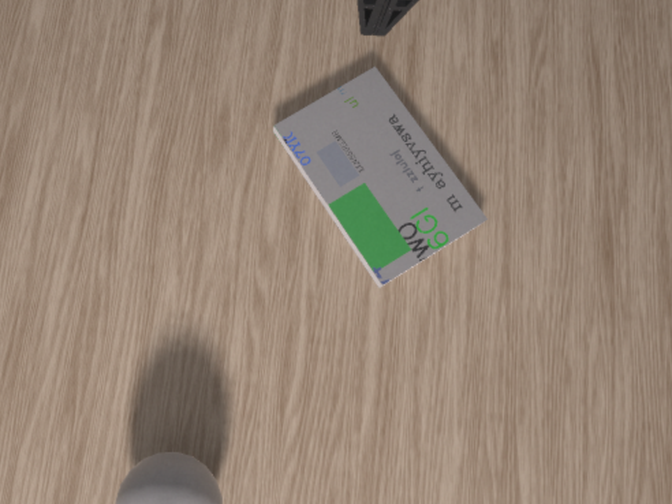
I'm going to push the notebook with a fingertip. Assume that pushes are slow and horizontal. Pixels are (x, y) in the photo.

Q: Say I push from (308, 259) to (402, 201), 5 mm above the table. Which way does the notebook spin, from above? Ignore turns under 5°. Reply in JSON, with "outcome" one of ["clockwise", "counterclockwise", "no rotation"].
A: {"outcome": "counterclockwise"}
